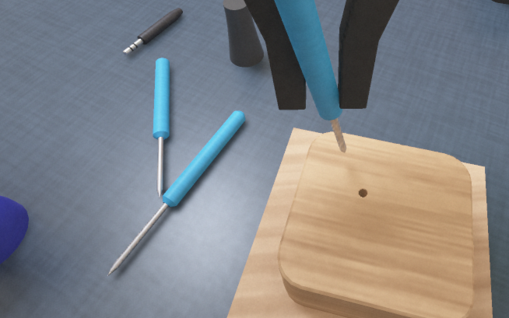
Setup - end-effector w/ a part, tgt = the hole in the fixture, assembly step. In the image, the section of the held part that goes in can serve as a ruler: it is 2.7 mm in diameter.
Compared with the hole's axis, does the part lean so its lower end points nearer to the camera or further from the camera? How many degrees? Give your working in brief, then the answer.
Lower end at (344, 152)
50 mm back along its center line: (322, 84)
If it were straight, that would be at (354, 64)
The difference has a component of 21.5 px nearer to the camera
At about 2.63 px/mm, that's 21.5 / 2.63 = 8.2 mm
Its top leans asin(8.2 / 50) = 9° that way, so its lower end points further from the camera
Answer: further, 9 degrees

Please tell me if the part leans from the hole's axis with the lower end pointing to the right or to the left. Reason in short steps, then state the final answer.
Lower end at (344, 152)
50 mm back along its center line: (322, 84)
If it were straight, that would be at (354, 64)
The difference has a component of 27.2 px to the left
At about 3.53 px/mm, that's 27.2 / 3.53 = 7.7 mm
Its top leans asin(7.7 / 50) = 9° that way, so its lower end points to the right
Answer: right

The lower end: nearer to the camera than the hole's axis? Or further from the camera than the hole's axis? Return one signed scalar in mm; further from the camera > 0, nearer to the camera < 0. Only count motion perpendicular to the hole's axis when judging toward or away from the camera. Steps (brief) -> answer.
Lower end at (344, 152), hole at (363, 192)
Gap along the axis ≈ 6.6 mm
Pushed straight in, it lands at (343, 160)
Its miss has a component of 28.1 px further from the camera
Scale that way ≈ 2.33 px/mm
Offset = 28.1 / 2.33 = 12.1 mm
Answer: 12.1
